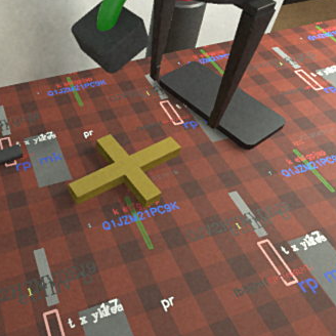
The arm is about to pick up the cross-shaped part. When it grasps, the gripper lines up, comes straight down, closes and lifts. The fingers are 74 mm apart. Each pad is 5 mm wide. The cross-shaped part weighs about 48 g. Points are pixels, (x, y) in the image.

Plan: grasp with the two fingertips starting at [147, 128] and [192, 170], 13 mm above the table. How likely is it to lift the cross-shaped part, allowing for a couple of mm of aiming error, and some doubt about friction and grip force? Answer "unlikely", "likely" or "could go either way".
could go either way
